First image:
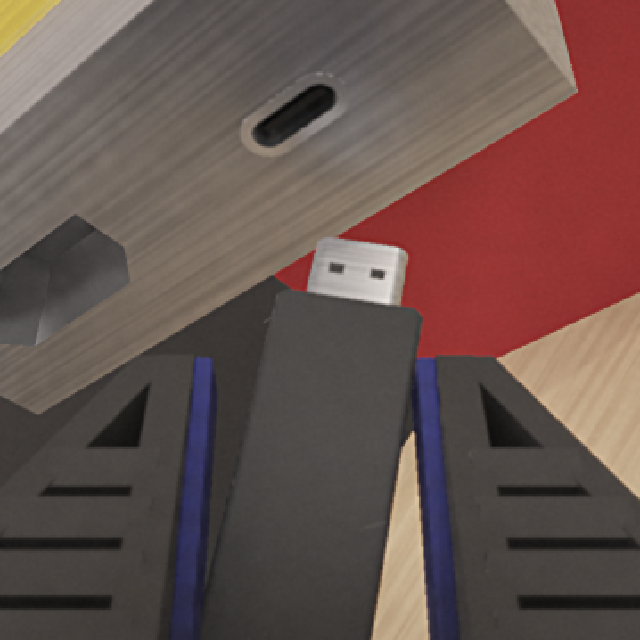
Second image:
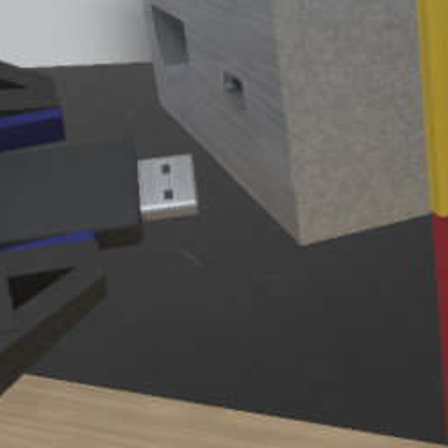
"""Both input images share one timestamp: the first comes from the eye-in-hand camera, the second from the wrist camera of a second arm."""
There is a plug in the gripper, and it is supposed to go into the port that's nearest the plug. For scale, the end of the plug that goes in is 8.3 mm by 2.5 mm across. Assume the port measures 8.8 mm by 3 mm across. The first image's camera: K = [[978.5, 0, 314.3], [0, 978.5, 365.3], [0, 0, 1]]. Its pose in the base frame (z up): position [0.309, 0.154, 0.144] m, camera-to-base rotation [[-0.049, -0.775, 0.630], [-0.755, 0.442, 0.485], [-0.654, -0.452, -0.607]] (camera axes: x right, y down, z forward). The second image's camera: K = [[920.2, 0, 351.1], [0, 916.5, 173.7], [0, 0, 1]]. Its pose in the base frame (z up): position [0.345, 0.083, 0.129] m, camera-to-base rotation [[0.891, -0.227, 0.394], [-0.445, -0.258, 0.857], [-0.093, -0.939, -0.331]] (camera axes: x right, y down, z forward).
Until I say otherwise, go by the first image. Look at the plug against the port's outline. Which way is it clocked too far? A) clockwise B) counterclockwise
A

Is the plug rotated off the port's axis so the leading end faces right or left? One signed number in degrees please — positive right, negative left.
+10.9

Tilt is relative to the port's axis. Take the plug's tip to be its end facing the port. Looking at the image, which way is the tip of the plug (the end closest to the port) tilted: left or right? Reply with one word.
right

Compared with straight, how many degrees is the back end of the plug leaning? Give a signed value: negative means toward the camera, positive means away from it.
+8.5°

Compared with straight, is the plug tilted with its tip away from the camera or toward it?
It's tilted with its tip toward the camera.

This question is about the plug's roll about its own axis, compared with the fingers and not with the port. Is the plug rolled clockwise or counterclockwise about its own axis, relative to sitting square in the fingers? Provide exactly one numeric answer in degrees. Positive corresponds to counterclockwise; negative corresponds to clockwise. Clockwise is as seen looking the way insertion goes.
+0.8

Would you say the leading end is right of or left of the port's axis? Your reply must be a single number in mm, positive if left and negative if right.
-5.9

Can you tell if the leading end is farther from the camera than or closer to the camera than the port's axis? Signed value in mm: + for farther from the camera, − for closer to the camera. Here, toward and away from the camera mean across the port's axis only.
+10.2

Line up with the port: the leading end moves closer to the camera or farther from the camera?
closer

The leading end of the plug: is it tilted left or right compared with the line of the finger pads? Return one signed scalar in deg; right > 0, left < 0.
+10.7
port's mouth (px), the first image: (293, 116)
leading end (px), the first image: (362, 248)
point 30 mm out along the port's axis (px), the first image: (288, 406)
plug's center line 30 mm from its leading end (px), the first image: (298, 569)
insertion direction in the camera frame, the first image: [0.00, -0.80, 0.60]
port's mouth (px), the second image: (233, 86)
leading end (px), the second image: (195, 183)
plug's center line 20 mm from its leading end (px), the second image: (29, 205)
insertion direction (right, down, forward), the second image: [0.92, -0.21, 0.34]
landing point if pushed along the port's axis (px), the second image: (241, 173)
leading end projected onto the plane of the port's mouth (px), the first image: (361, 202)
